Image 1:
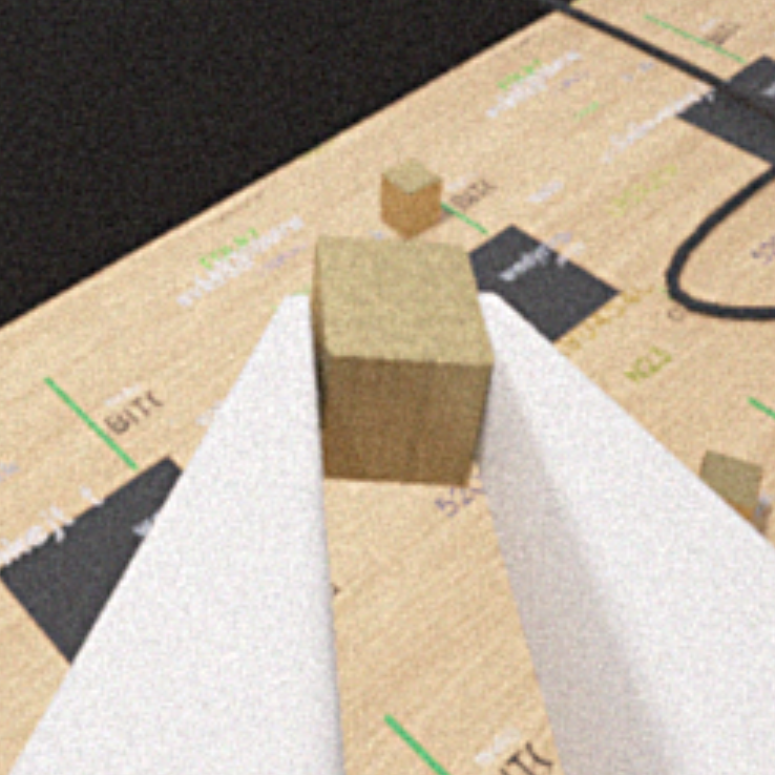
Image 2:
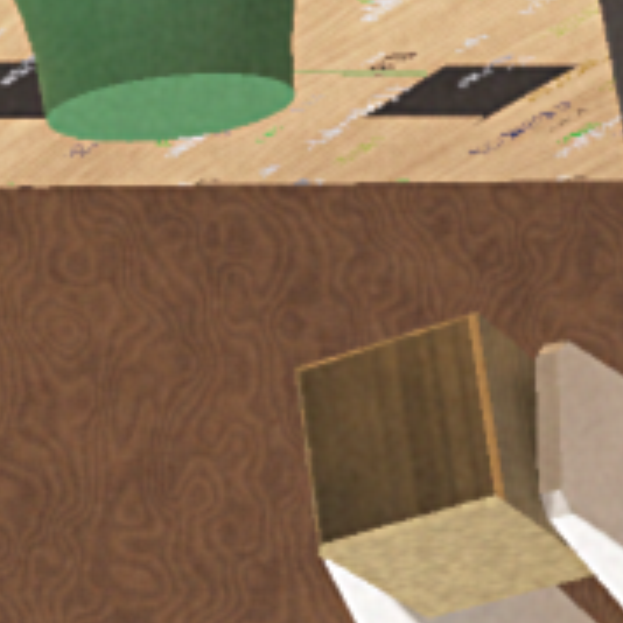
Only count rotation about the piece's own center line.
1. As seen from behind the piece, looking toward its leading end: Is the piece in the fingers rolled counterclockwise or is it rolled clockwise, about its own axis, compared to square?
Clockwise
